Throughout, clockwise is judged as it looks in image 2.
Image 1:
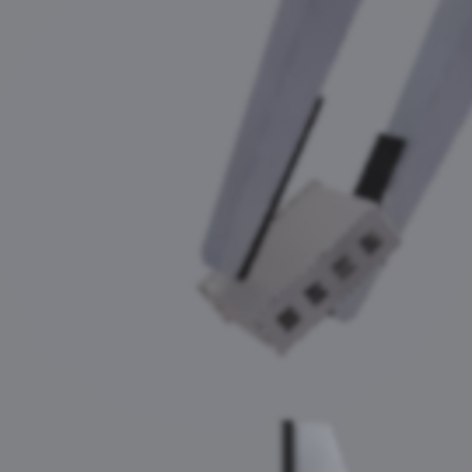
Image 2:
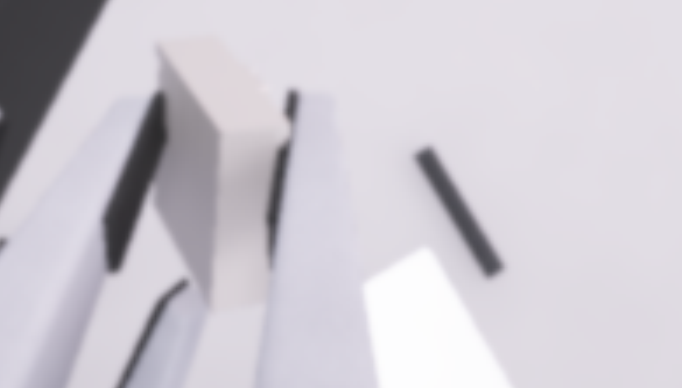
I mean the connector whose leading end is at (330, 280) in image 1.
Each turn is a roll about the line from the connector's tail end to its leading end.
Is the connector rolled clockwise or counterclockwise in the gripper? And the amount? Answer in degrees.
Counterclockwise, 26°
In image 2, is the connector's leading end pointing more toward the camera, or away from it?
Away
